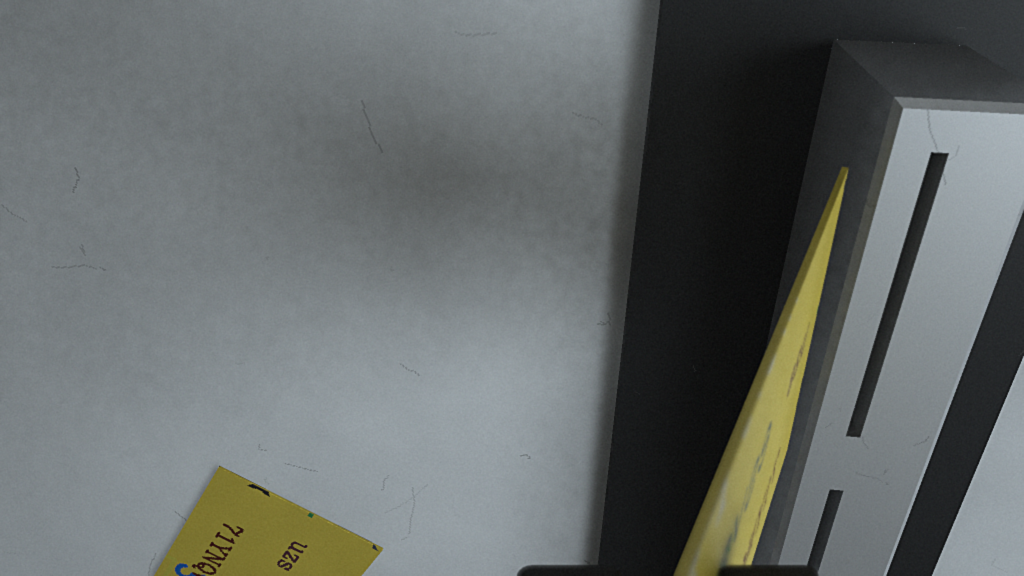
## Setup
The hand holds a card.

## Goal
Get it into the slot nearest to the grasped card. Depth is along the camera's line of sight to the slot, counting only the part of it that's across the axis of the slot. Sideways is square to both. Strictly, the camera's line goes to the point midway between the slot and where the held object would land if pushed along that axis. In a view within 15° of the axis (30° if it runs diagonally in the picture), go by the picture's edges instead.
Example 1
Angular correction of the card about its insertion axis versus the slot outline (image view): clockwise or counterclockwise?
clockwise
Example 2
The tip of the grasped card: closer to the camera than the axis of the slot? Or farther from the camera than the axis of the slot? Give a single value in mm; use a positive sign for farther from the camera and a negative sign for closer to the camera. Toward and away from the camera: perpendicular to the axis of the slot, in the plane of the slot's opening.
-8.1
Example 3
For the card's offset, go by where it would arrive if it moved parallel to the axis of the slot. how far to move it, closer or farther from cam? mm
farther, 8.1 mm
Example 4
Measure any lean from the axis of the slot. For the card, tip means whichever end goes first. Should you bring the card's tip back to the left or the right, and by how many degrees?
The left, 18°
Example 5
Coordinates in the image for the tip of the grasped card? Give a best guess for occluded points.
(812, 322)
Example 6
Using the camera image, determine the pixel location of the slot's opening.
(892, 309)
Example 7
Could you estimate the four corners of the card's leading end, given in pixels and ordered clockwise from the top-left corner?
(840, 175), (846, 176), (788, 443), (783, 442)
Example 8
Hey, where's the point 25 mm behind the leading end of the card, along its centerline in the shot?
(782, 408)
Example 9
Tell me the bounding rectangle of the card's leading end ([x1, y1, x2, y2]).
[783, 175, 846, 443]
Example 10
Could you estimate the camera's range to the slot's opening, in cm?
15.0 cm
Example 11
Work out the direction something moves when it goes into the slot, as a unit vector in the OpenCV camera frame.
[0.10, -0.50, 0.86]
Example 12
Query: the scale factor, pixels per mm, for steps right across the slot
6.4
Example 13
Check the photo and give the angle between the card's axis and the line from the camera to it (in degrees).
31
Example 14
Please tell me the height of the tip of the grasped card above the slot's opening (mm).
6.1
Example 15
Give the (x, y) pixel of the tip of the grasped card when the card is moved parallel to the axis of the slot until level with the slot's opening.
(803, 303)
